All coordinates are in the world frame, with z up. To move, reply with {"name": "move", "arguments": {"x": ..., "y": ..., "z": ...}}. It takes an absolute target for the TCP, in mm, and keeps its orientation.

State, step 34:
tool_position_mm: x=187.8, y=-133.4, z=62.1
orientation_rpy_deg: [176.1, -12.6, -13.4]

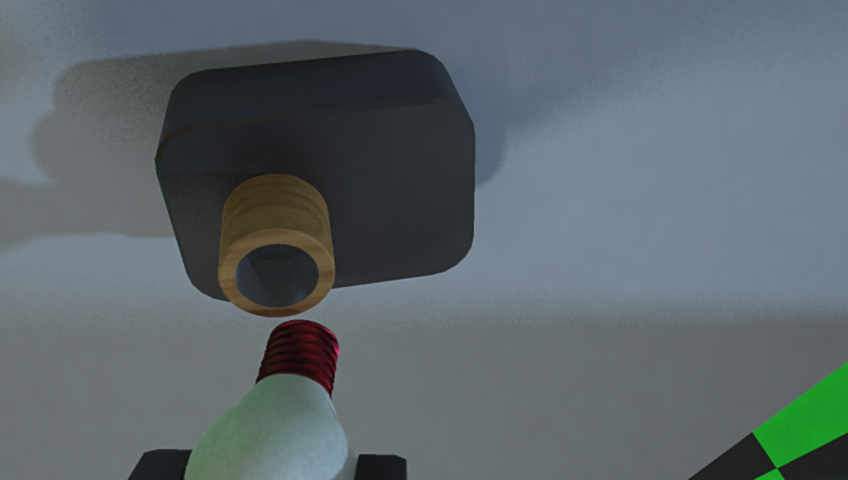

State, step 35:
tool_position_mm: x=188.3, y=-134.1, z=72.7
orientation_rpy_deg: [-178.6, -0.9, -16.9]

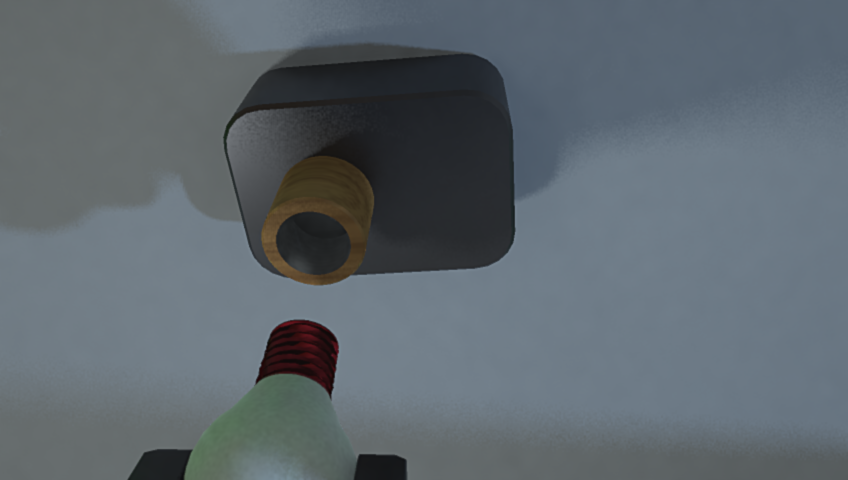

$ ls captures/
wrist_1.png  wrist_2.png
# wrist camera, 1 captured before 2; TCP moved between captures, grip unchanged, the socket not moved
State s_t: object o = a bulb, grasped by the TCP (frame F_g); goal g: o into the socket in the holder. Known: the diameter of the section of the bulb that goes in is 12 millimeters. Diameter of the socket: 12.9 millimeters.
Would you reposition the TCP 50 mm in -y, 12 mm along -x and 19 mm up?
{"name": "move", "arguments": {"x": 176.3, "y": -184.1, "z": 91.7}}
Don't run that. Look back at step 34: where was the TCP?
x=187.8, y=-133.4, z=62.1
